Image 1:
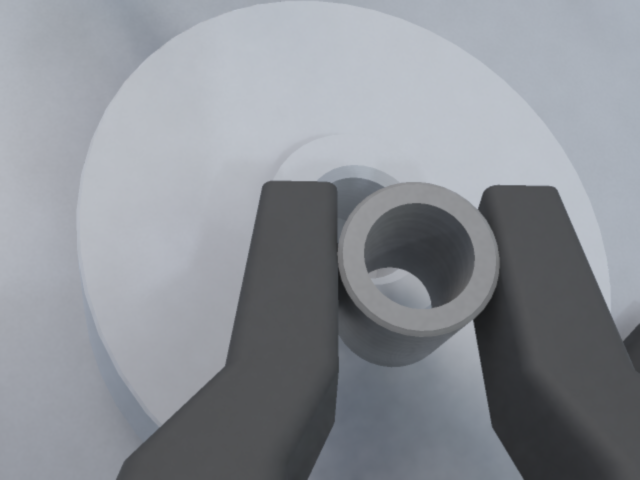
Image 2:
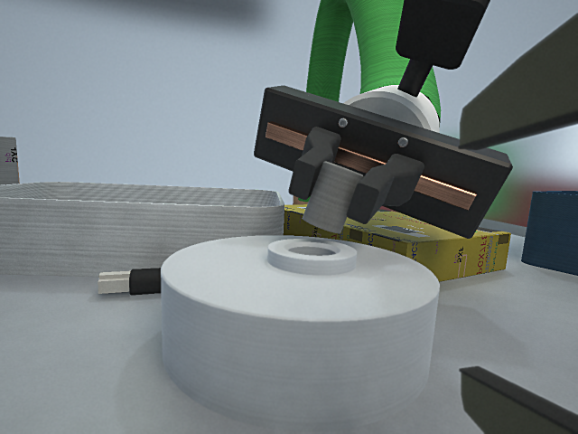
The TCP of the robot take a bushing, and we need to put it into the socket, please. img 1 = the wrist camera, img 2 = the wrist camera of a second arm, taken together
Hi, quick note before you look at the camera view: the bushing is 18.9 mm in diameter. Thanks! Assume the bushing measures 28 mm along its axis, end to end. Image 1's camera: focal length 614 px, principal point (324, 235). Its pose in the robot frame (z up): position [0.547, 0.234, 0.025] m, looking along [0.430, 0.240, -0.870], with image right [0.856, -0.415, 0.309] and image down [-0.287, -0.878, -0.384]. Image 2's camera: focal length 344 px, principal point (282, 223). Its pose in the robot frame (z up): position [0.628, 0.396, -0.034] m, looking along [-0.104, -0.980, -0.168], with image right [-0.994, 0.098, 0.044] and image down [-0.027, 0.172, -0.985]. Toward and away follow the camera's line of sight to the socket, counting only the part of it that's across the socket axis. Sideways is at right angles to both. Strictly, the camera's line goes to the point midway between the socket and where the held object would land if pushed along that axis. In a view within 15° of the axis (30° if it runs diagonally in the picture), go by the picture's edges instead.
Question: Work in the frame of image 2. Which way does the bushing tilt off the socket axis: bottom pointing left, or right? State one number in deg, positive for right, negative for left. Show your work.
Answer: Bottom at (321, 225)
20 mm back along its center line: (337, 184)
If it were straight, that would be at (324, 181)
The difference has a component of 13.5 px right
At about 2.24 px/mm, that's 13.5 / 2.24 = 6.0 mm
Its top leans asin(6.0 / 20) = 17° that way, so its bottom points left
=> -17

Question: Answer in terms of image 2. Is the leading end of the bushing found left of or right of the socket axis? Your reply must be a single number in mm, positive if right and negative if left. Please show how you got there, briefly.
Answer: Bottom at (321, 225), socket at (312, 248)
Gap along the axis ≈ 6.9 mm
Pushed straight in, it lands at (320, 240)
Its miss has a component of 7.8 px right
Scale that way ≈ 2.29 px/mm
Offset = 7.8 / 2.29 = 3.4 mm
=> +3.4

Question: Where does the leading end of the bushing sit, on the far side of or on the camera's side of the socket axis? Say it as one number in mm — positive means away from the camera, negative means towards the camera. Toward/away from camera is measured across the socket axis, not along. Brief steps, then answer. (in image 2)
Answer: Image 2: bottom at (321, 225), socket at (312, 248)
Image 1: bottom at (390, 306), socket at (366, 222)
Let g be the gap along the axis, d the offset away from image 2's camera, and s the offset to the right in image 2
s ≈ 3.4 mm
In image 2 it looks 10.8 mm out along the axis: 0.97 g + 0.23 d = 10.8
In image 1 it looks 11.8 mm across the axis (right is positive): 0.8 d - 0.6 s = 11.8
Solving: g = 7.0 mm, d = 17.3 mm
=> +17.3
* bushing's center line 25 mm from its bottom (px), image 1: (415, 261)
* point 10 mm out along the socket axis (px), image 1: (389, 198)
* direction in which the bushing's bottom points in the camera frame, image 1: [-0.02, 0.33, 0.94]
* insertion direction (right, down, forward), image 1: [-0.31, 0.38, 0.87]
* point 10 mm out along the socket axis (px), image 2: (313, 224)
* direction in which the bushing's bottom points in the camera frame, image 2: [-0.34, 0.92, 0.18]
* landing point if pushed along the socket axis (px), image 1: (374, 318)
